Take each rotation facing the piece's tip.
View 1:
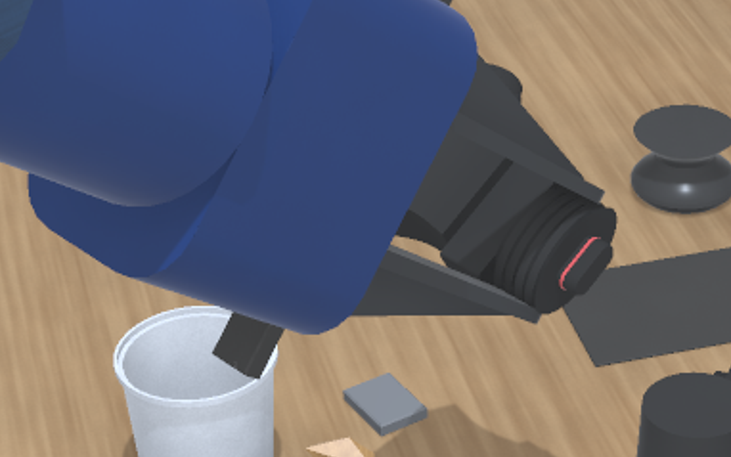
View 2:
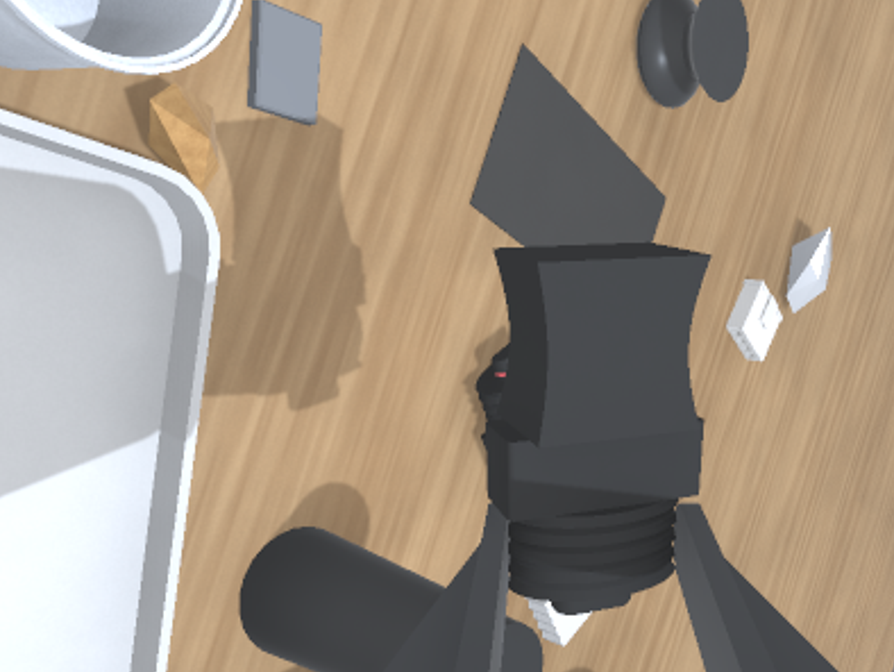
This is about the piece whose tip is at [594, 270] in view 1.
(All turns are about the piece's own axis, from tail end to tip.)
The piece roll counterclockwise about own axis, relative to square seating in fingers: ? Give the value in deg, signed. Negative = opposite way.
-21
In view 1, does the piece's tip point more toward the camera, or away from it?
Toward
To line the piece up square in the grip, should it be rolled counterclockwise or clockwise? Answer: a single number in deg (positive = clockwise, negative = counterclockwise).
-21
